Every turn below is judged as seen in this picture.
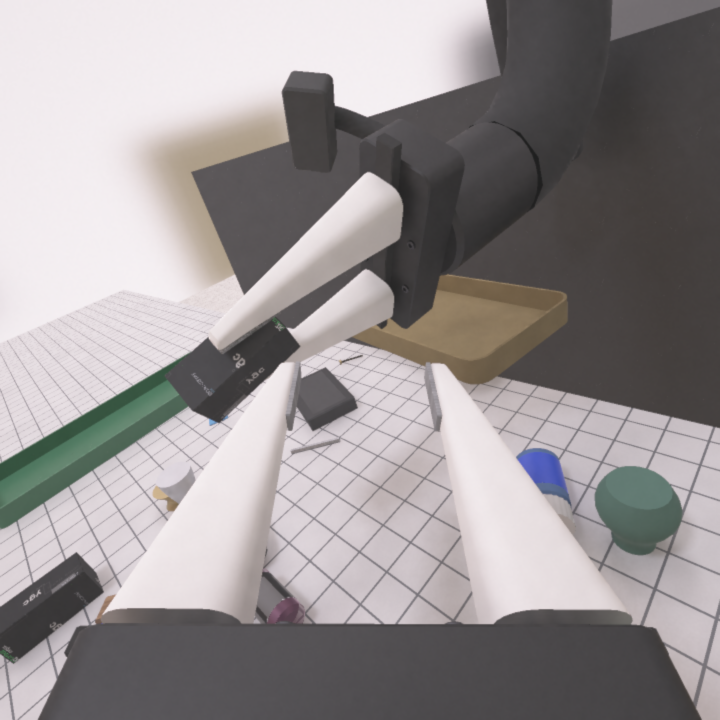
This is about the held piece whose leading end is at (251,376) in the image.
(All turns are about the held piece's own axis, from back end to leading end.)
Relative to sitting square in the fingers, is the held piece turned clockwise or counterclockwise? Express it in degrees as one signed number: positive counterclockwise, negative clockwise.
13
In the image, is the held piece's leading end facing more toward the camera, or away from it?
Toward
